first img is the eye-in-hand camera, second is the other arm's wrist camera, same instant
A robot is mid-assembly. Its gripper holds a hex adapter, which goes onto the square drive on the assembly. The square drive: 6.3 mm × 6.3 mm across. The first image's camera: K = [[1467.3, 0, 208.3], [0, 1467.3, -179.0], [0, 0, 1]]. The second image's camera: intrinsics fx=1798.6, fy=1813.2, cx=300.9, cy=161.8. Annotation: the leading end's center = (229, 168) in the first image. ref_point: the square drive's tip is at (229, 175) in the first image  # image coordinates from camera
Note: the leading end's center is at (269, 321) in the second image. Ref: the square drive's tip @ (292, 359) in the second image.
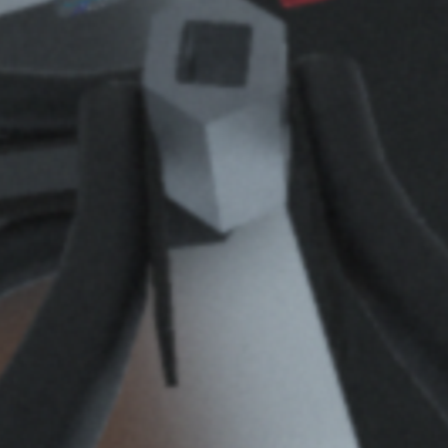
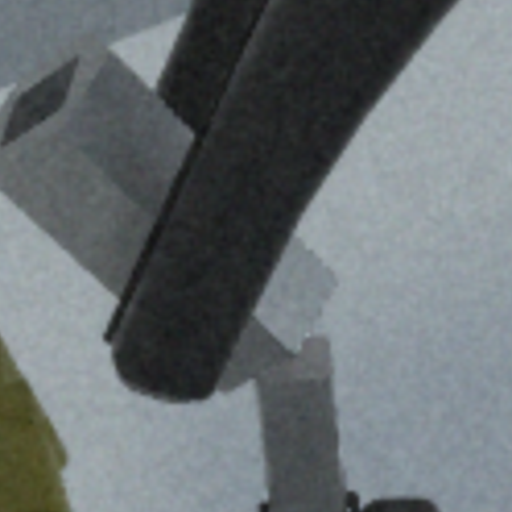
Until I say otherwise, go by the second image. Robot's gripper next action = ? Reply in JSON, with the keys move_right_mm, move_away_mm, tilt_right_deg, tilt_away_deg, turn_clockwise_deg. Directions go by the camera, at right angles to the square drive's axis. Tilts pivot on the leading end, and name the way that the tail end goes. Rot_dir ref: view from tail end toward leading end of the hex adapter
{"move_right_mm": 1.5, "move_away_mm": 0.1, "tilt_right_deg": 34, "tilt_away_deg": 4, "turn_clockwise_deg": -13}
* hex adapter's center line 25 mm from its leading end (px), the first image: (214, 59)
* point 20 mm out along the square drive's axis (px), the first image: (246, 213)
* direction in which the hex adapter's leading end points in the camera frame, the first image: [0.07, 0.60, 0.80]
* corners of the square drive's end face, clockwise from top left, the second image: (251, 343), (328, 333), (334, 376), (254, 386)
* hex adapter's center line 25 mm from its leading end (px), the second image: (50, 112)
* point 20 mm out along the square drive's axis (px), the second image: (266, 133)
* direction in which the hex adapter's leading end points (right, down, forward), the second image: [0.63, 0.64, 0.43]
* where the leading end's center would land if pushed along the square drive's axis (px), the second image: (273, 362)
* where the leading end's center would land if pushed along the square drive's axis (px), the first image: (226, 162)
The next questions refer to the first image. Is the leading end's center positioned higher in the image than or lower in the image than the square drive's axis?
higher
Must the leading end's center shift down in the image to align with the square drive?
yes
